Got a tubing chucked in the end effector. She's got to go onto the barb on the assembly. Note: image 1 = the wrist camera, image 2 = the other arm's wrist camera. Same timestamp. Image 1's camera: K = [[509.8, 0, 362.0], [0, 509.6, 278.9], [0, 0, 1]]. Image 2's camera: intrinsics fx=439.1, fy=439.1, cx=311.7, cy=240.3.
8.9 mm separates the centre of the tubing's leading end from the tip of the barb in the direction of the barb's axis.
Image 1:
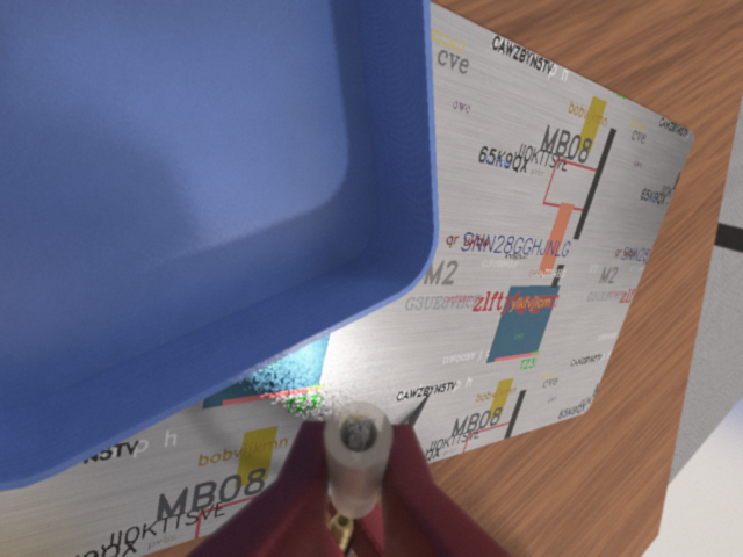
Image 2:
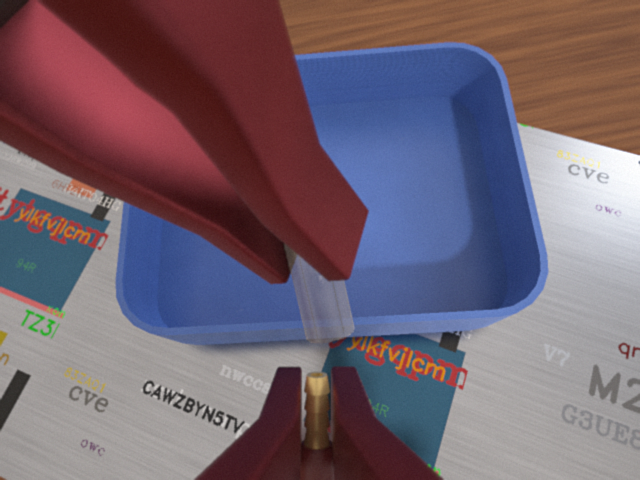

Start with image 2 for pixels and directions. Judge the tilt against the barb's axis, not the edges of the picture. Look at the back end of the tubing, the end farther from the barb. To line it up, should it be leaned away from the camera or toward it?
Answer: Away
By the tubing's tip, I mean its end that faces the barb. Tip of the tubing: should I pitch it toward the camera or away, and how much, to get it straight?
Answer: Toward, 6°
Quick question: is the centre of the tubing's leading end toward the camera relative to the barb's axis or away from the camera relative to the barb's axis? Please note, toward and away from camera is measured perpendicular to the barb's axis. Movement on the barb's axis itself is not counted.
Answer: Away
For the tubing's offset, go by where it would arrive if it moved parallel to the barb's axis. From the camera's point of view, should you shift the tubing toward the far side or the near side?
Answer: The near side
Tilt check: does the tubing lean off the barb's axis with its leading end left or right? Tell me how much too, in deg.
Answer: Right, 12°
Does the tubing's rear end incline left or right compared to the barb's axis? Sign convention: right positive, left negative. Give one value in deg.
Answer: -12
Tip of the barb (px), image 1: (343,520)
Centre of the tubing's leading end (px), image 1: (354,493)
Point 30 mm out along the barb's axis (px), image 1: (359,463)
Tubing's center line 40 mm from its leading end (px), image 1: (357,444)
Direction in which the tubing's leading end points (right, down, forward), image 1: [-0.03, 0.56, 0.83]
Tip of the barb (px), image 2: (316,374)
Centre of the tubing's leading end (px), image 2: (330,334)
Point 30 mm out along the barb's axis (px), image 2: (316,241)
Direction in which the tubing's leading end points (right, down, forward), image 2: [0.22, 0.97, 0.10]
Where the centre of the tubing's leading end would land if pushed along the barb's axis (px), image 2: (330,372)
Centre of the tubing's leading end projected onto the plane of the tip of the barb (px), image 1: (349,508)
